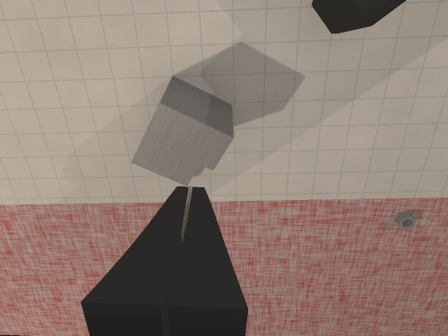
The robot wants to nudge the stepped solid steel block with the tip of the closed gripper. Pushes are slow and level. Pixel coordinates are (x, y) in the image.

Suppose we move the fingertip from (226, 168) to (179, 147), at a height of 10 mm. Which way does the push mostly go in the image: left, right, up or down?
left

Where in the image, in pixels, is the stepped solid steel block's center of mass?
(185, 129)

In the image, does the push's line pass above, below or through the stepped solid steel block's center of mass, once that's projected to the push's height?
Below it

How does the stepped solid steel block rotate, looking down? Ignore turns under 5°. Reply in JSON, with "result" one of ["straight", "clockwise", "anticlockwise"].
{"result": "clockwise"}
